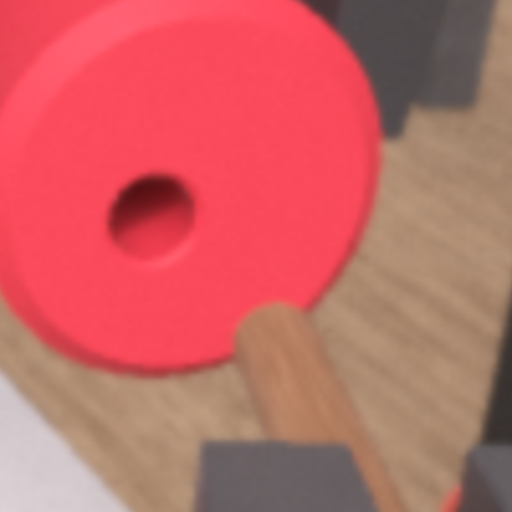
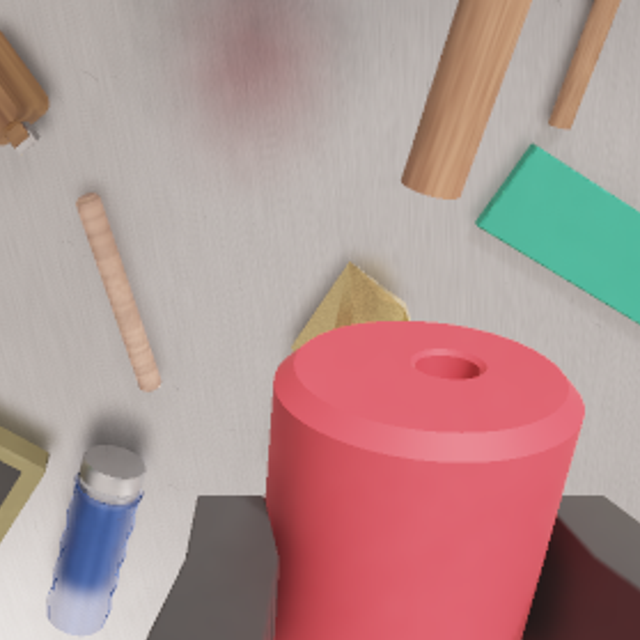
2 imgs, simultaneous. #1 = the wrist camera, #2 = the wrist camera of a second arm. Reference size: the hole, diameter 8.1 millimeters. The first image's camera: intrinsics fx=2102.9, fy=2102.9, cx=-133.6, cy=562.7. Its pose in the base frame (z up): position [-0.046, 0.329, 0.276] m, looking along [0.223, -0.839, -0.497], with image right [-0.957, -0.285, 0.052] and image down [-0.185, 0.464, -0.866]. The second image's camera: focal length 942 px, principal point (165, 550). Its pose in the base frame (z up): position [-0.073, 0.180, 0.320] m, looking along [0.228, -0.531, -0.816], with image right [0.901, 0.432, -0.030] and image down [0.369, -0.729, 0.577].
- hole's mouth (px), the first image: (154, 221)
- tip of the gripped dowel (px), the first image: (274, 343)
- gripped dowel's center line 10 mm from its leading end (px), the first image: (295, 389)
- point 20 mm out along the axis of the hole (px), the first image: (221, 311)
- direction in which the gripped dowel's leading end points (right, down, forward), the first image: [0.01, -0.45, 0.89]
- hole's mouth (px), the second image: (448, 363)
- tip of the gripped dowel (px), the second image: (430, 187)
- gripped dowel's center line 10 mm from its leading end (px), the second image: (462, 94)
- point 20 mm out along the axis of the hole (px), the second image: (479, 197)
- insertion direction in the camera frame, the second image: [0.00, 0.82, 0.57]
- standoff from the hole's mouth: 20.3 mm
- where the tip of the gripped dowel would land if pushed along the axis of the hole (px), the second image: (404, 354)
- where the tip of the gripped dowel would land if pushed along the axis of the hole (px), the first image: (202, 250)

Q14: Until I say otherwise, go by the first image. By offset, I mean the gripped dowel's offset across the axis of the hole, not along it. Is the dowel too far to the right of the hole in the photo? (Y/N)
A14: Y

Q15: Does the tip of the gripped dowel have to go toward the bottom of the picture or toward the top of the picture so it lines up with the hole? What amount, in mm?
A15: 3.1 mm up

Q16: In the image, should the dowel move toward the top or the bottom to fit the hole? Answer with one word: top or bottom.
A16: top

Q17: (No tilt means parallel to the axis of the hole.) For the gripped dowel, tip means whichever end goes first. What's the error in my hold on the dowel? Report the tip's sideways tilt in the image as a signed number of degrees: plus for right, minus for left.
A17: 10°

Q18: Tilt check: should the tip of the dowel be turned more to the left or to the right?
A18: left

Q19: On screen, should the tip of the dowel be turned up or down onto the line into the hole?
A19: up
